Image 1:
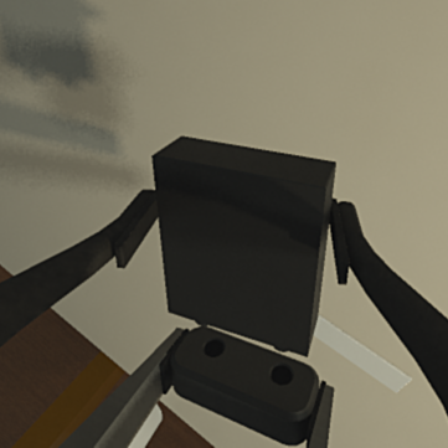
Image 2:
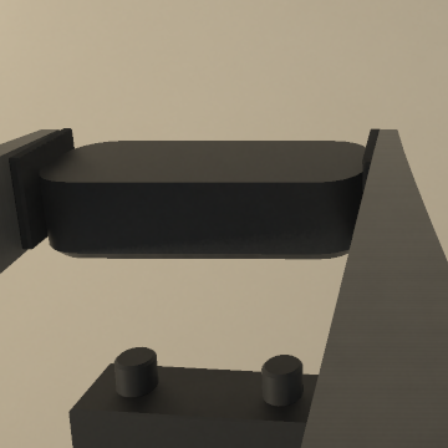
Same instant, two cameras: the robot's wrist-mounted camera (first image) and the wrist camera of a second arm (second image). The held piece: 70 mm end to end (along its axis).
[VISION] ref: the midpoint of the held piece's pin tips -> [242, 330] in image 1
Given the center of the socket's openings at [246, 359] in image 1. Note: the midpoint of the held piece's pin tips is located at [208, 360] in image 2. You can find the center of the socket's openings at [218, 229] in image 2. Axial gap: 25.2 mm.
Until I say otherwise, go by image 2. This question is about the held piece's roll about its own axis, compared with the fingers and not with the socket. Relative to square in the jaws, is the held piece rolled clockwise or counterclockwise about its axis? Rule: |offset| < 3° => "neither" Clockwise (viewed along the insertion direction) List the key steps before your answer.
Across its tip, its midline runs from [116, 355] to [301, 365]
Square in the fingers, that would run from [130, 342] to [292, 379]
So it's rolled about 14° clockwise
Answer: clockwise
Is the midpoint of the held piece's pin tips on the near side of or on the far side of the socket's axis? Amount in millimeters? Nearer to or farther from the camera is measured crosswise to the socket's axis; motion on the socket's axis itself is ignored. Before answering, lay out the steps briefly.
Image 2: tip at [208, 360], socket at [218, 229]
Image 1: tip at [242, 330], socket at [246, 359]
Let g be the gap along the axis, d the offset away from image 2's camera, and s the offset to the right in image 2
s ≈ -4.2 mm
In image 2 it looks 25.8 mm out along the axis: 0.92 g - 0.4 d - 0.01 s = 25.8
In image 1 it looks 9.5 mm out along the axis: 0.62 g + 0.58 d + 0.53 s = 9.5
Solving: g = 25.1 mm, d = -6.6 mm
Answer: near side, 6.6 mm
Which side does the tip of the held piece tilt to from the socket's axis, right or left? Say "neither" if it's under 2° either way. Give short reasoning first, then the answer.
Tip at [208, 360]
20 mm back along its center line: [213, 445]
If it were straight, that would be at [215, 443]
The difference has a component of 2.5 px left
At about 5.03 px/mm, that's 2.5 / 5.03 = 0.5 mm
Its back end leans asin(0.5 / 20) = 1° that way, so its tip points right
Answer: neither
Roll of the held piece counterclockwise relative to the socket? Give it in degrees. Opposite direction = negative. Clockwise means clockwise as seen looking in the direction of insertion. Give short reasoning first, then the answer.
Across its tip, its midline runs from [116, 355] to [301, 365]
Matched to the socket, that would run from [114, 358] to [302, 362]
So it's rolled about 3° counterclockwise
Answer: 3
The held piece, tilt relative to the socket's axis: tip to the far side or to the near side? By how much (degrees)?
far side, 2°
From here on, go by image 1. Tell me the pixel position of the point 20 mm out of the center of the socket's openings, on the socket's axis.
[247, 323]
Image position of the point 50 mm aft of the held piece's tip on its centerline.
[243, 216]
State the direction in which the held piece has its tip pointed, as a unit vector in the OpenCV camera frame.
[-0.03, 0.91, 0.41]
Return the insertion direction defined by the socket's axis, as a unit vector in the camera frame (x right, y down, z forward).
[-0.03, 0.93, 0.37]
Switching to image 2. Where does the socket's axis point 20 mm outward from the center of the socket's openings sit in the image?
[225, 317]
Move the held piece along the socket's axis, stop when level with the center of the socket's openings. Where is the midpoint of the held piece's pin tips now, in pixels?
[197, 246]
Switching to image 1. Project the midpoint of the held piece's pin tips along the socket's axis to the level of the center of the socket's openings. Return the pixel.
[242, 378]
